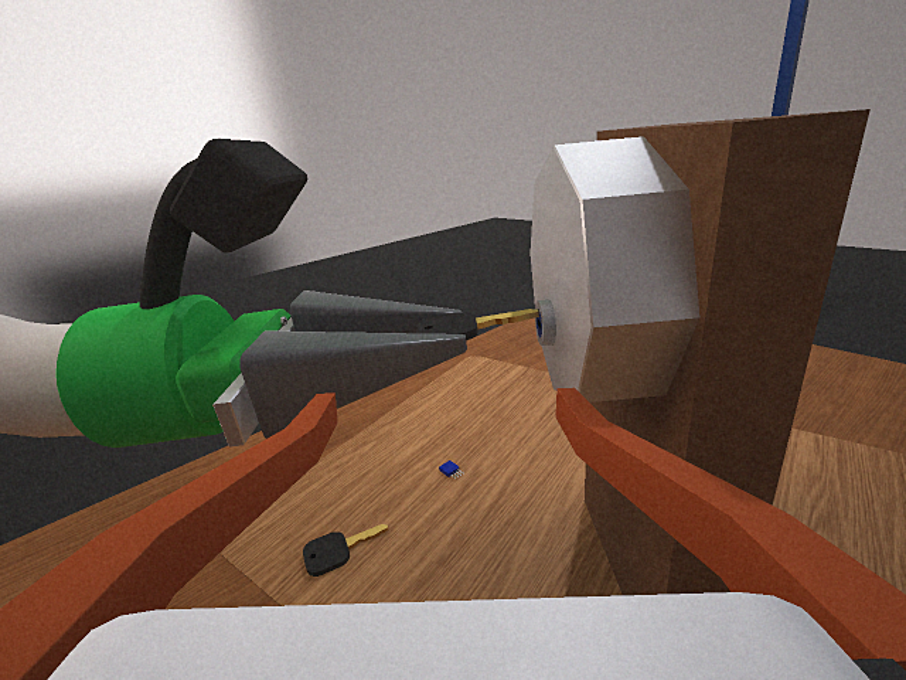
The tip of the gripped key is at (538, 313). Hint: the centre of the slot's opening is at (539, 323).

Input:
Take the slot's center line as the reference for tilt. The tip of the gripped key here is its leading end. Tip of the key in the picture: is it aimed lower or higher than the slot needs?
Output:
higher
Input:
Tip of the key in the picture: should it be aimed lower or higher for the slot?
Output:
lower
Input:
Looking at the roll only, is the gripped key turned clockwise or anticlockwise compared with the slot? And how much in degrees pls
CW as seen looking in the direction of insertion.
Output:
Unclear from this view: probably between 16 degrees clockwise and 25 degrees anticlockwise. I'd look again from closer, or from another side.
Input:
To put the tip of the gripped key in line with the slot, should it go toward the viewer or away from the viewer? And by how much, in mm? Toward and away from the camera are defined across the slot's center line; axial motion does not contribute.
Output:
Hard to tell from this view: somewhere between 2 mm toward and 13 mm away. A closer look or another angle would help.
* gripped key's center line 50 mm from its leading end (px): (427, 331)
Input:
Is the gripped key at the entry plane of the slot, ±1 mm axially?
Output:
yes
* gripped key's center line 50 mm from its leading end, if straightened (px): (426, 323)
